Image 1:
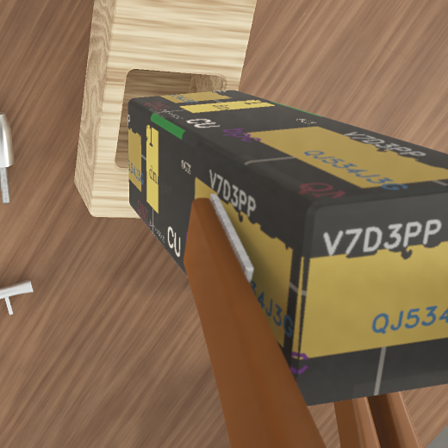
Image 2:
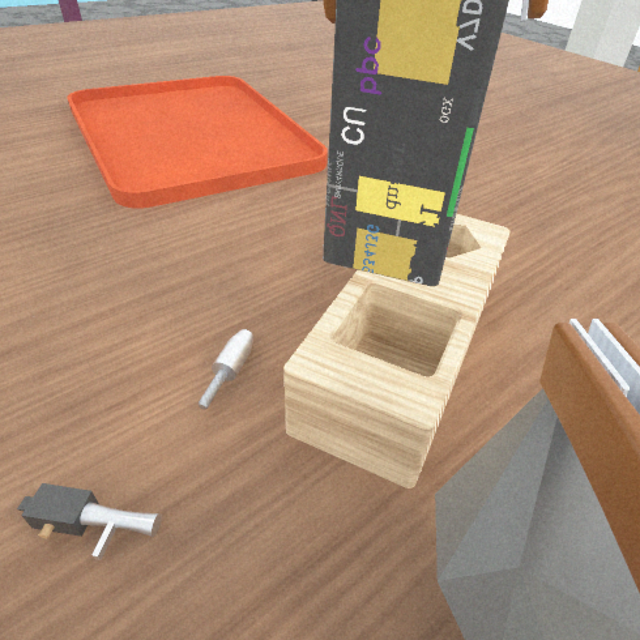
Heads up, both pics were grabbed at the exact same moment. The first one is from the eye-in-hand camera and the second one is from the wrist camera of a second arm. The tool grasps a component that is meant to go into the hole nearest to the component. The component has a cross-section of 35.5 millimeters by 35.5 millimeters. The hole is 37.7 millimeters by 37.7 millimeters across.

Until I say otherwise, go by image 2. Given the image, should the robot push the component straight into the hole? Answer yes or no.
No. Roll the component 9° clockwise, as seen from its rear end. Shift the component 7.2 mm right. Then slide it straight in.

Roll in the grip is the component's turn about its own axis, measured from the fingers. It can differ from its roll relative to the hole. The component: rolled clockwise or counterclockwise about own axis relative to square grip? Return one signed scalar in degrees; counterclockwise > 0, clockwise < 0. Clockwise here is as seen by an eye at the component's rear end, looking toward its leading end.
3

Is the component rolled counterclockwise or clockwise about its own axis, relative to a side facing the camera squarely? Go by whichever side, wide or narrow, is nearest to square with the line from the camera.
clockwise
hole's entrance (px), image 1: (169, 123)
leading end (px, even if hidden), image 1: (182, 149)
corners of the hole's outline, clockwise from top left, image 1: (128, 68), (225, 76), (206, 172), (114, 168)
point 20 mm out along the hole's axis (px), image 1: (189, 136)
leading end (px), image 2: (390, 246)
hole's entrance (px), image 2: (398, 323)
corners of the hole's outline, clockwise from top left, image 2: (370, 279), (461, 310), (432, 377), (329, 338)
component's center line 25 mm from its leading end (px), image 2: (402, 172)
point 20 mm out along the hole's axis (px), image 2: (406, 280)
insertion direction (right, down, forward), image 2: [-0.07, 0.74, 0.67]
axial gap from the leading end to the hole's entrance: 32.3 mm
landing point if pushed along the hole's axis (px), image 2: (379, 319)
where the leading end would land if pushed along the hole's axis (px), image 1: (150, 125)

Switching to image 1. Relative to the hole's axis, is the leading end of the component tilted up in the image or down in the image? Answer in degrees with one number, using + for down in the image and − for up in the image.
2

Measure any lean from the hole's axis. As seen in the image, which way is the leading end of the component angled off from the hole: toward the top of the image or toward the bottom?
bottom

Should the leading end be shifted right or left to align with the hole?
right
